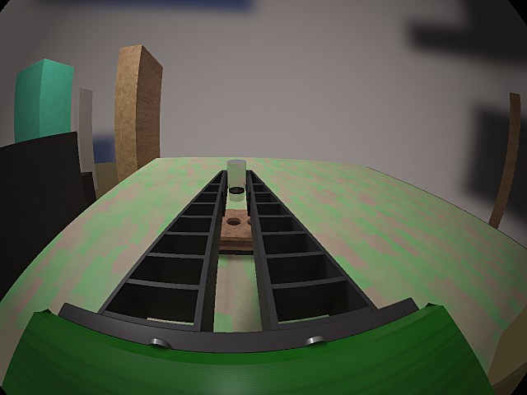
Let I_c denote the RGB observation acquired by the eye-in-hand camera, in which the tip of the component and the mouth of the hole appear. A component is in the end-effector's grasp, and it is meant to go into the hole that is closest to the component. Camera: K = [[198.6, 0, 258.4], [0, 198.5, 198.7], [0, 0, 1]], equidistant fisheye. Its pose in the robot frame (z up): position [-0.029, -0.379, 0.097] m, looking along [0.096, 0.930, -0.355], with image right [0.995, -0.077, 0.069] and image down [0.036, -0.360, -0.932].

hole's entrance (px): (233, 221)
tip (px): (236, 198)
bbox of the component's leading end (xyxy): [229, 196, 244, 201]
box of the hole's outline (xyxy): [226, 217, 241, 225]
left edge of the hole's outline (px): (226, 221)
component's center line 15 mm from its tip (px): (236, 180)
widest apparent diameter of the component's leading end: 14 px
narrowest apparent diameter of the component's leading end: 6 px
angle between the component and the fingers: 92.5°
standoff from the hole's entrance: 23 mm
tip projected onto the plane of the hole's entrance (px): (236, 223)
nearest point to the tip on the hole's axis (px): (234, 197)
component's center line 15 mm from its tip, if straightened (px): (237, 181)

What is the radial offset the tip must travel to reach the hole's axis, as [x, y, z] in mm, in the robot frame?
[-2.1, 2.4, 0.2]

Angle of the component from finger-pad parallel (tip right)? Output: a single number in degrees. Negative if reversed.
0.6

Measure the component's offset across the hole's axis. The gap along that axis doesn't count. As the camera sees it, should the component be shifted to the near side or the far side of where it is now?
the far side

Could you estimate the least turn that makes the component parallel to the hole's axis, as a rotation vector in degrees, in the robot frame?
[3, 2, 0]

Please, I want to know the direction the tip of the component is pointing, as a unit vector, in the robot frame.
[0.04, 0.05, -1.00]

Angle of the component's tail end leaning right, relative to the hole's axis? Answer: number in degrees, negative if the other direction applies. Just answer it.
-2.4

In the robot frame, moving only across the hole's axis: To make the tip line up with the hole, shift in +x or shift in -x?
-x

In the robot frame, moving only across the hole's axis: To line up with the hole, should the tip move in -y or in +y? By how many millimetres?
2 mm +y
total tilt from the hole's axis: 3.7°
